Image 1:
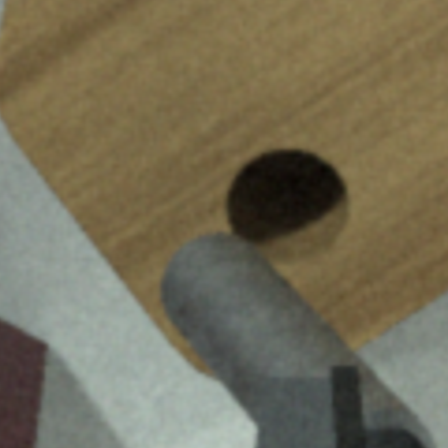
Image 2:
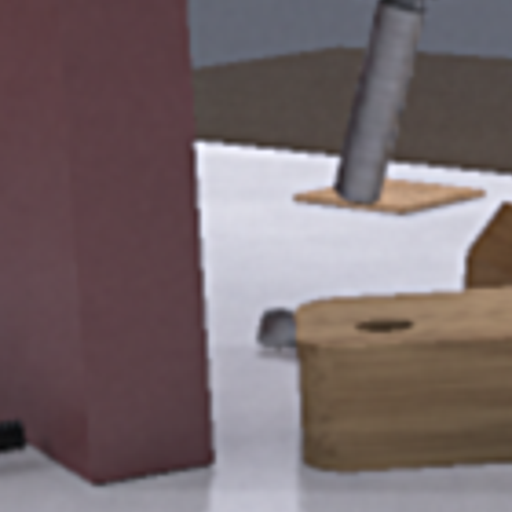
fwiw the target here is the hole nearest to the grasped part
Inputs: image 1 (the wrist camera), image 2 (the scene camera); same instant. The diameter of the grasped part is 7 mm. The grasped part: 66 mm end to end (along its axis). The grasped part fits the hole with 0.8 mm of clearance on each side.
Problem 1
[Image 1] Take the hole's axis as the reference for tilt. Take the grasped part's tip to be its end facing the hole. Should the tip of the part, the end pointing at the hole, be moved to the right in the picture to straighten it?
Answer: Yes
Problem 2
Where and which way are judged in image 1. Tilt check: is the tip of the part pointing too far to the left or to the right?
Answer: left
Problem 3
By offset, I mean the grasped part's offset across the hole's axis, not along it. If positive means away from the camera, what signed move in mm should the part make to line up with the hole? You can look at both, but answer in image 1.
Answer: +2 mm
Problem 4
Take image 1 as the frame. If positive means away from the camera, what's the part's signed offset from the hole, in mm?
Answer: -2 mm
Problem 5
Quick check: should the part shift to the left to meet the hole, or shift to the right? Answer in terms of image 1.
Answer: It should shift to the right.
